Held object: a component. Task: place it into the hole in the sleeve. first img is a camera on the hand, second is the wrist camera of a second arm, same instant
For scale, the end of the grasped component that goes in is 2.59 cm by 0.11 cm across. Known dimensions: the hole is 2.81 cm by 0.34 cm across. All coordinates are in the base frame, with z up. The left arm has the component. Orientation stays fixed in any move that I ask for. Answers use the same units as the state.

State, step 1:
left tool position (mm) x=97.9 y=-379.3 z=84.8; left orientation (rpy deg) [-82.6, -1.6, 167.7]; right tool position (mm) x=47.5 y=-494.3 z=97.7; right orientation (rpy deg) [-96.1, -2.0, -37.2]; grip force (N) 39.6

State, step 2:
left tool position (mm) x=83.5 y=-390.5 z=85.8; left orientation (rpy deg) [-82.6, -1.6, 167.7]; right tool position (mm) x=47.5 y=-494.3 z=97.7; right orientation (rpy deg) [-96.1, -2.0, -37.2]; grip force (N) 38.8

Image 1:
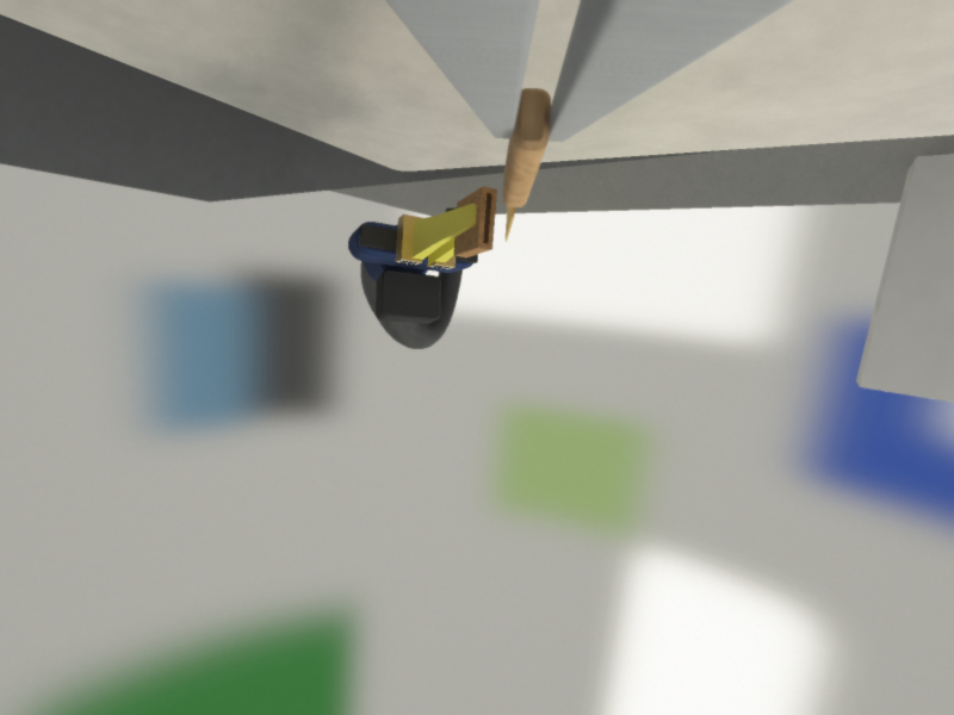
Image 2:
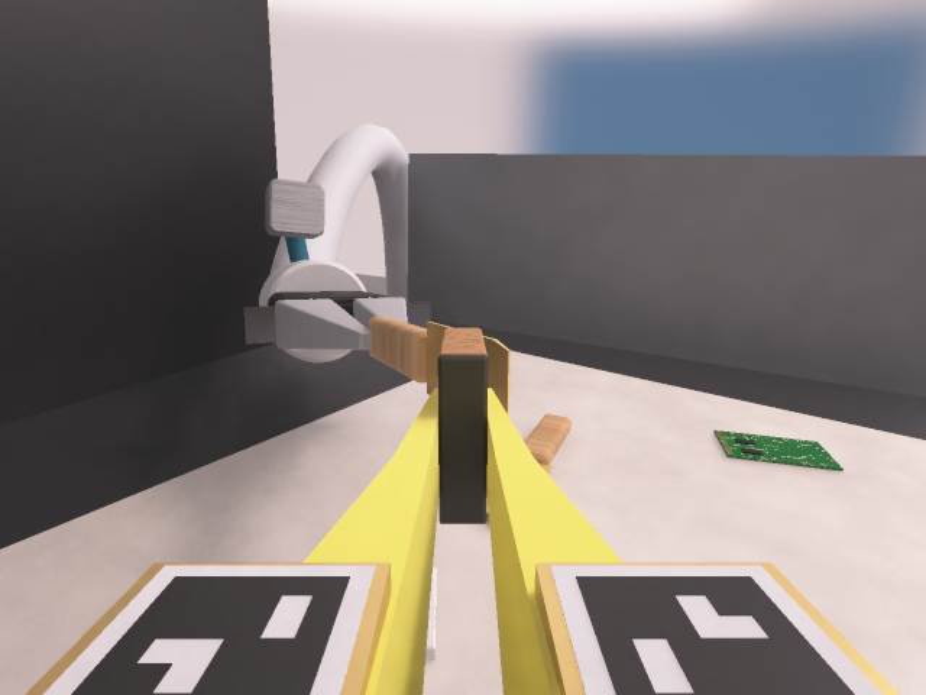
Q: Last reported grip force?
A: 38.8 N
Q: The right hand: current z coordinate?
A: 97.7
